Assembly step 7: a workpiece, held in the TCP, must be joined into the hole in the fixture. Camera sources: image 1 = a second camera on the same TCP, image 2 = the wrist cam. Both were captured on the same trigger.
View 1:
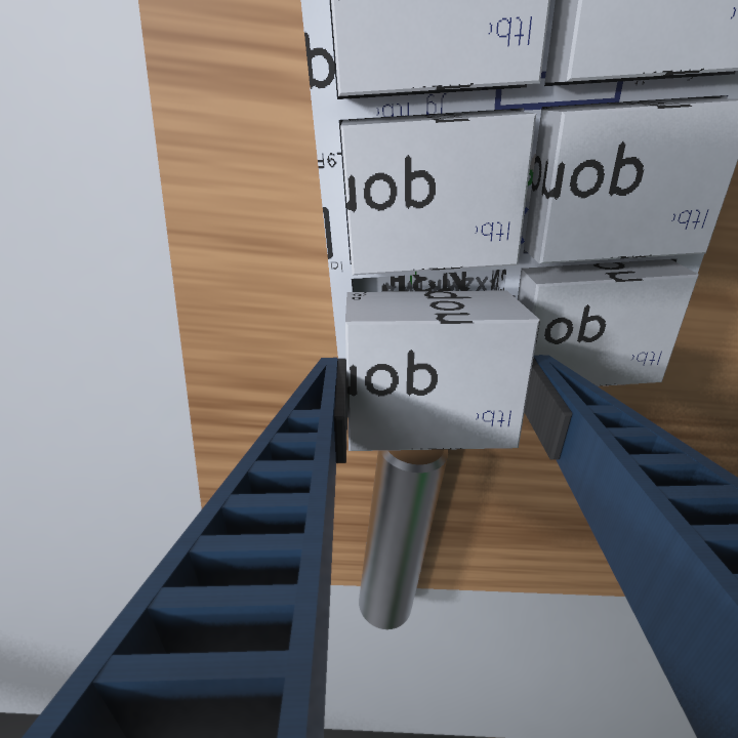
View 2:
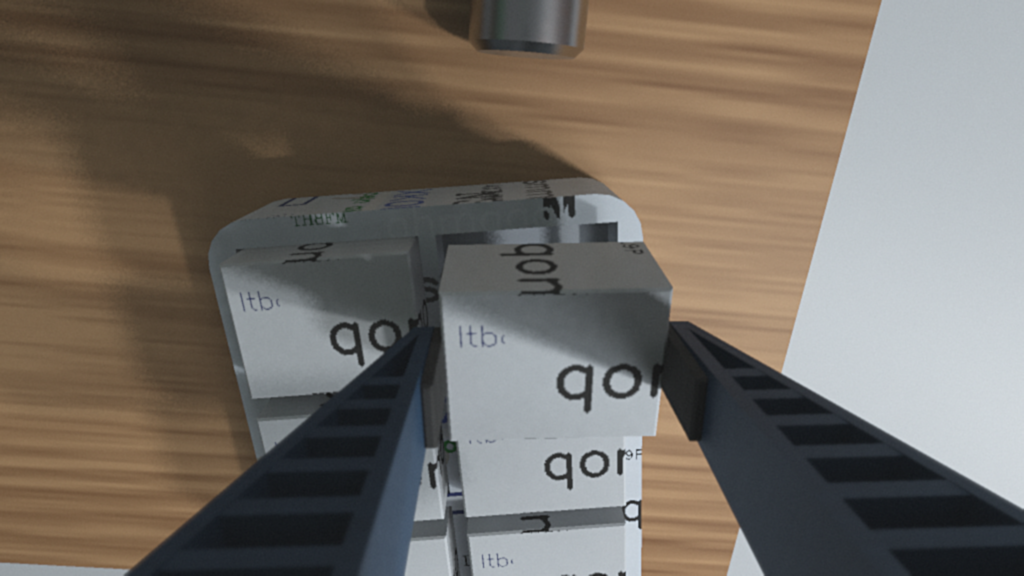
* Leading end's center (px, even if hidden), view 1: [423, 349]
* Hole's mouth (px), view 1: [427, 329]
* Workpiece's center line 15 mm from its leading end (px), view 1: [432, 373]
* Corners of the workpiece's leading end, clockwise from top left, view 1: [349, 293], [503, 292], [490, 399], [351, 401]
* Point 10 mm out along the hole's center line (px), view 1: [433, 346]
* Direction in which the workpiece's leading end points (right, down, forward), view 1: [-0.03, -0.42, 0.90]
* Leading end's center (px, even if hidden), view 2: [545, 311]
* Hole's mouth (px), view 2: [530, 297]
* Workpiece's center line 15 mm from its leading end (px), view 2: [550, 345]
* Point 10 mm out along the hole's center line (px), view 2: [533, 312]
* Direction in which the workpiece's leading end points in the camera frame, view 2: [-0.02, -0.43, 0.90]
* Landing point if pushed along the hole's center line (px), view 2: [541, 294]
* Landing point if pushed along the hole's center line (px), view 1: [419, 331]
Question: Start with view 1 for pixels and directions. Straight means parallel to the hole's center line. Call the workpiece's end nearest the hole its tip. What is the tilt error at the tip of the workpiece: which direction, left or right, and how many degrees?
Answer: Left, 2.0°
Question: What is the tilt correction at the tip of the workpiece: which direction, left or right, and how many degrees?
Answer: Right, 2.0°
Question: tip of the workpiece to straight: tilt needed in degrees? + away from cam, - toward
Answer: -6.1°
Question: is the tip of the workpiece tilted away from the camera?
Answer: yes
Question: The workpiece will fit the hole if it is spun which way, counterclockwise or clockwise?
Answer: counterclockwise
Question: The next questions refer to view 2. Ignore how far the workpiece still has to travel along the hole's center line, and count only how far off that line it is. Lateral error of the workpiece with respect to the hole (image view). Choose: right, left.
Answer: Right
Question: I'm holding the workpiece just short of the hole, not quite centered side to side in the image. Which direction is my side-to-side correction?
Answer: Leftward.
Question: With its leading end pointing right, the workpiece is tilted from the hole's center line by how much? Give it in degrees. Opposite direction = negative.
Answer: 1.2
